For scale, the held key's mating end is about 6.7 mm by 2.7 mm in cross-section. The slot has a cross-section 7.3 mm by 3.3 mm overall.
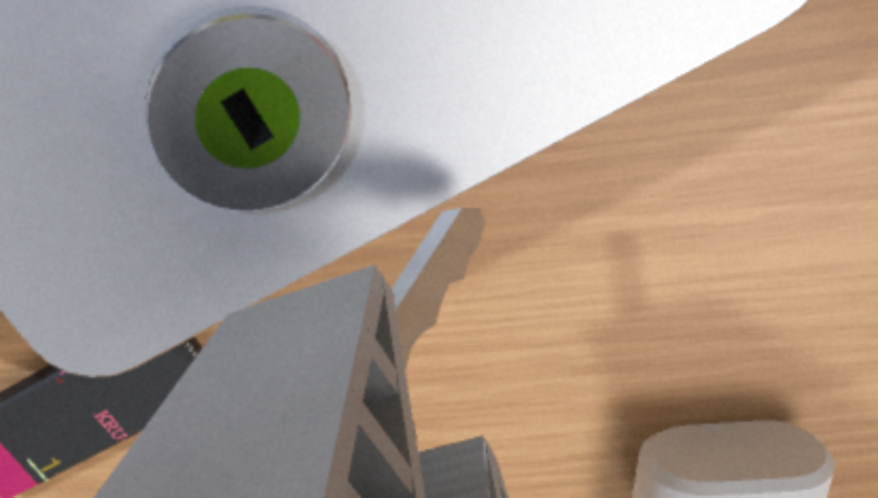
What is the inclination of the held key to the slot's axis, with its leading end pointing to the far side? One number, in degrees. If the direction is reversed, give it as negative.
-10.5
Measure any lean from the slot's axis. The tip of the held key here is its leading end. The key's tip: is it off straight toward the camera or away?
Toward, by 10.5°.
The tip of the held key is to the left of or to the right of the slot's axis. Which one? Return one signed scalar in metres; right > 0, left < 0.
+0.0245
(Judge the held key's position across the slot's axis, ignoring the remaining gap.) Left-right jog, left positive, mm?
24.5 mm
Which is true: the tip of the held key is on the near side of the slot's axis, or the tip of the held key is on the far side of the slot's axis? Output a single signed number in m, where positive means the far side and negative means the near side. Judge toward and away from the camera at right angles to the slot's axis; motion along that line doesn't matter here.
+0.0178
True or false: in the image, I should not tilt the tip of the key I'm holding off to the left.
False
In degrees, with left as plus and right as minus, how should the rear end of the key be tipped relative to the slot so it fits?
-32.3°
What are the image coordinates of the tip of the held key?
(472, 215)
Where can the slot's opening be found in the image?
(247, 119)
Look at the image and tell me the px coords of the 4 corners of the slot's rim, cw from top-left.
(219, 101), (243, 86), (274, 136), (251, 150)
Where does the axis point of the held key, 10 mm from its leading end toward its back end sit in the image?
(439, 268)
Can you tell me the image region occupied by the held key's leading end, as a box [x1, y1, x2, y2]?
[460, 208, 485, 223]
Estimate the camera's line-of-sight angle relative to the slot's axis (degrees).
22.5
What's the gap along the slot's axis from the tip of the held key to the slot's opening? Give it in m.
0.0022 m
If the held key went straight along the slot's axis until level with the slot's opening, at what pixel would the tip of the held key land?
(470, 207)
